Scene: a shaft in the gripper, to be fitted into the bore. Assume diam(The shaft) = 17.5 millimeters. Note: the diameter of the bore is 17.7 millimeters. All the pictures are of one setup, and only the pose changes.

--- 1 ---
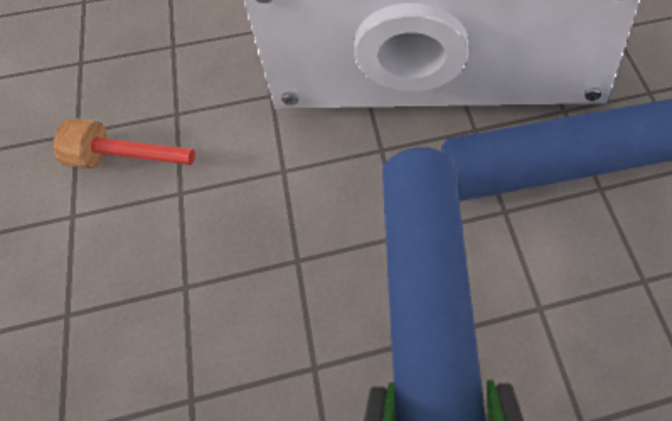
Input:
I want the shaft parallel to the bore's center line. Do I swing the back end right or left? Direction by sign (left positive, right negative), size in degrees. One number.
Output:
+4
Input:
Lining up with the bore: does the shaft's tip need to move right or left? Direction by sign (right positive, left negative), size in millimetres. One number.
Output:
-1.5
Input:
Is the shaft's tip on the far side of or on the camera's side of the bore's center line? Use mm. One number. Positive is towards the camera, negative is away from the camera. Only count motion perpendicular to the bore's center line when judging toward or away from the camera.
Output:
-5.3
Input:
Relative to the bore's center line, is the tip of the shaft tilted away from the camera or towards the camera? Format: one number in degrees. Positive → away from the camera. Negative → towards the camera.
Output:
-2
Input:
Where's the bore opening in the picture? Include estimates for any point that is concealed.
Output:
(411, 56)
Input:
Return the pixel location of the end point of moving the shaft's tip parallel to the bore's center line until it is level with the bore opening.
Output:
(417, 69)

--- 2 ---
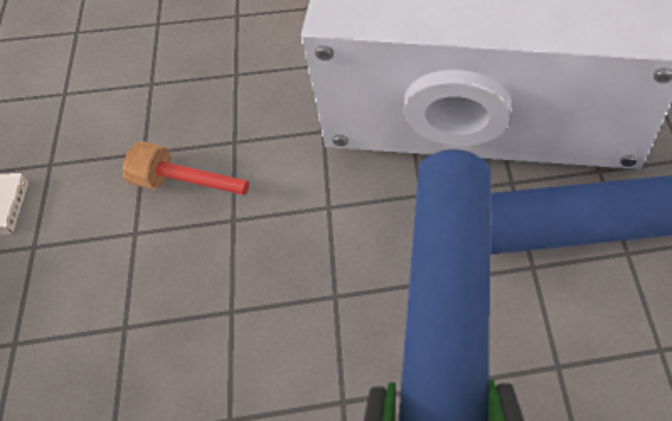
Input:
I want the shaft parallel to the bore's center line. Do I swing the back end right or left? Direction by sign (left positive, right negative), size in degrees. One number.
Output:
+2
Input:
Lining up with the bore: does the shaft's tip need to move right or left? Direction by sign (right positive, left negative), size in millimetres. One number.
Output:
-0.5
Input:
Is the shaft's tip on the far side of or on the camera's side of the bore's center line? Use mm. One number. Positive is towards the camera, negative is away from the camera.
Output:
+11.7
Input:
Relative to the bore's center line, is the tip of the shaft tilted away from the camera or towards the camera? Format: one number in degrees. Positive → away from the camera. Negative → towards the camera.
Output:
0
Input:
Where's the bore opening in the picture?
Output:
(457, 116)
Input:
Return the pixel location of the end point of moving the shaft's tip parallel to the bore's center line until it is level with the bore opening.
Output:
(460, 90)

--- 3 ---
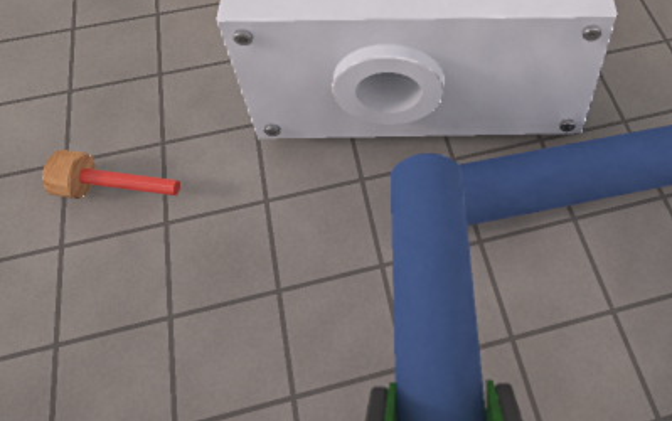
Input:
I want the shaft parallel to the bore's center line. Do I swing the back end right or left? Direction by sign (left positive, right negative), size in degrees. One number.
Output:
+2
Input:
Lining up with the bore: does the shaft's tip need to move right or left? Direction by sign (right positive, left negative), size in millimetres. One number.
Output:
-9.6
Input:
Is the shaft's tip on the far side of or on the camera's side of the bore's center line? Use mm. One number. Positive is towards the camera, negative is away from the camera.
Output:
+2.2
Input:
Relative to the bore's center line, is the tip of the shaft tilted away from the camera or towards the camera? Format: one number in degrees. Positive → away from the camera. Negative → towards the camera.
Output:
+2
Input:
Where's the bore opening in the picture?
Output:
(388, 93)
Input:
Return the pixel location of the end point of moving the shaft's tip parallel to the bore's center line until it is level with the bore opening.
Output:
(424, 88)

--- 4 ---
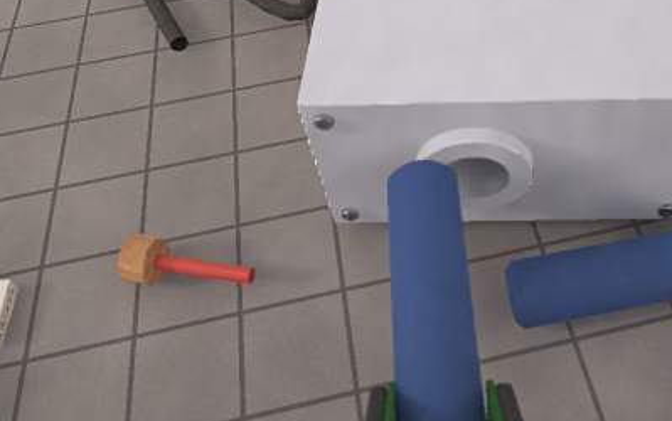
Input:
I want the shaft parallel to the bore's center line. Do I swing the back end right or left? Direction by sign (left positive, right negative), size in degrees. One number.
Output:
+6
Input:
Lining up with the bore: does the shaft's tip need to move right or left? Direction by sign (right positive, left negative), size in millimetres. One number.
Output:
+13.1
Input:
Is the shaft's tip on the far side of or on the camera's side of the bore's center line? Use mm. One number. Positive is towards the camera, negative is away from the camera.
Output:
+1.3
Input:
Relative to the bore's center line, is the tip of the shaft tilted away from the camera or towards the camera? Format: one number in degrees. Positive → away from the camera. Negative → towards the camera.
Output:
+1
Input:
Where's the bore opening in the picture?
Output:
(474, 178)
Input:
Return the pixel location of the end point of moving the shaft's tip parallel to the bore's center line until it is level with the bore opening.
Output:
(422, 174)
